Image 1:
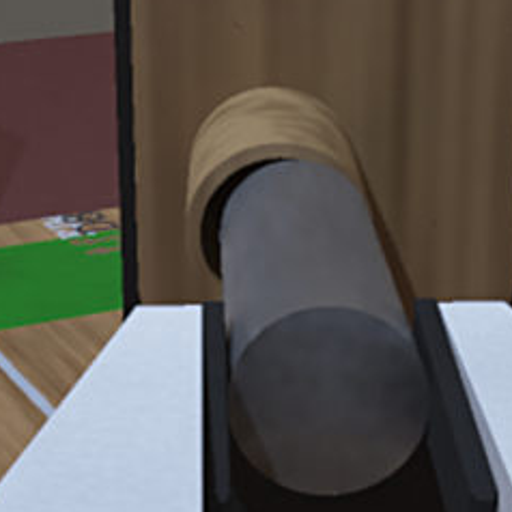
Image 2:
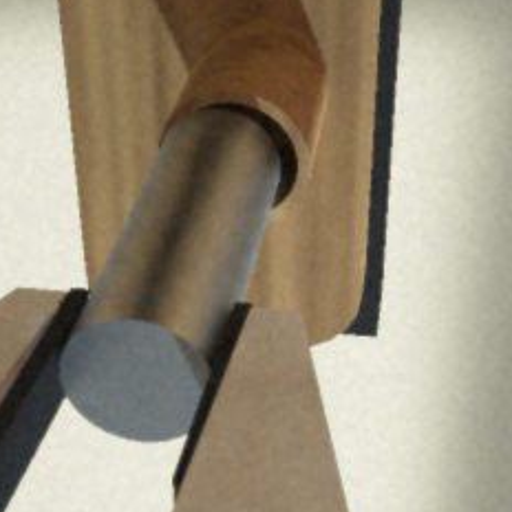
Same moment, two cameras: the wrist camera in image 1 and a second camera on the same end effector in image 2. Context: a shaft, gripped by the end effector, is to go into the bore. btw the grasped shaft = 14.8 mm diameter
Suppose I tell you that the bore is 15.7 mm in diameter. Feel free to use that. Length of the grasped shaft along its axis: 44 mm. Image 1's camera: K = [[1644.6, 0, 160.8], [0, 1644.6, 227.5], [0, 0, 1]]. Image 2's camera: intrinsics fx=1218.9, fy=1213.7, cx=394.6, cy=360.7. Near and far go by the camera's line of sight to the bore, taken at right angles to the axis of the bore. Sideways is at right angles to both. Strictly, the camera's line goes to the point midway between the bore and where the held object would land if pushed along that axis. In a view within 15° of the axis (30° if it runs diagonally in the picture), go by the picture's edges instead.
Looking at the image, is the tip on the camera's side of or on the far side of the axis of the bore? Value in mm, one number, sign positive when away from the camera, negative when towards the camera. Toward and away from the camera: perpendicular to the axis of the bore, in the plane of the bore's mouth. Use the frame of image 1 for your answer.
0.0
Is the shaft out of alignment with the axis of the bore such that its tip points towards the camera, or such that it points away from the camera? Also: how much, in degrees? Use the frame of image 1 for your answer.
Away, 1°
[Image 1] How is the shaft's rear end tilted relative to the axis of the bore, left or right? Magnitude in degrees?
Right, 1°
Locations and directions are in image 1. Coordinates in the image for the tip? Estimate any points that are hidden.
[295, 232]
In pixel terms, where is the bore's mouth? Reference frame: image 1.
[279, 234]
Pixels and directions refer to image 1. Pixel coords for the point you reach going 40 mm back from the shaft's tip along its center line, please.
[324, 381]
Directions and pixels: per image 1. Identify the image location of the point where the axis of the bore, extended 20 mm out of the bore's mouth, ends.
[286, 303]
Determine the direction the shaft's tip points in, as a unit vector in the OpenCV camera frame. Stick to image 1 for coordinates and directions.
[0.02, -0.28, 0.96]
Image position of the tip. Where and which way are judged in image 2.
[220, 164]
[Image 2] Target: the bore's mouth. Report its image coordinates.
[234, 162]
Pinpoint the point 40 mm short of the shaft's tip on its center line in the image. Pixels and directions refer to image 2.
[146, 357]
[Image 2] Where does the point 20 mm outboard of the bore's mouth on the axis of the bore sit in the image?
[205, 243]
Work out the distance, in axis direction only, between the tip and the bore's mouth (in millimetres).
0.3 mm
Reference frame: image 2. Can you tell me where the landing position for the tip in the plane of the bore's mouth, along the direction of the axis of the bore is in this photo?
[221, 162]
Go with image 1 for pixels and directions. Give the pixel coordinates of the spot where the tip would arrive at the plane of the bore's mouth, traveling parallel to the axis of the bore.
[295, 231]
